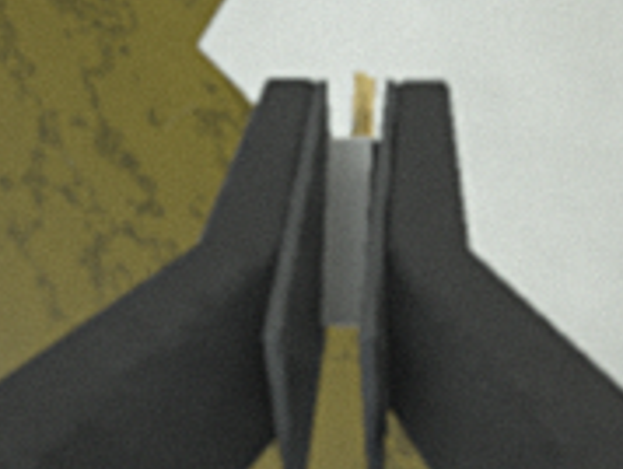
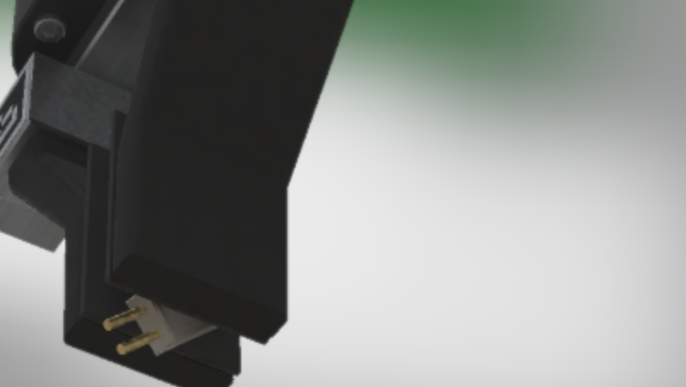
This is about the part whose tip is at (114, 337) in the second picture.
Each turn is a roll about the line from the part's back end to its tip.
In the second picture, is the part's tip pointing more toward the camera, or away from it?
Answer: toward
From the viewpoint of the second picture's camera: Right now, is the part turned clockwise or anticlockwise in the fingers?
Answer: clockwise
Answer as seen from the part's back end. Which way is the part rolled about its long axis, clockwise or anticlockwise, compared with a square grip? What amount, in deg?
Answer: 12 deg anticlockwise
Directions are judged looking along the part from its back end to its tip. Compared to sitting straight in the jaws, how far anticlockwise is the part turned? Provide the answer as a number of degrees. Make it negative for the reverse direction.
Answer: +12
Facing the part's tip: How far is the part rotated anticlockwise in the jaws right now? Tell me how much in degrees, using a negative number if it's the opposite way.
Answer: -12
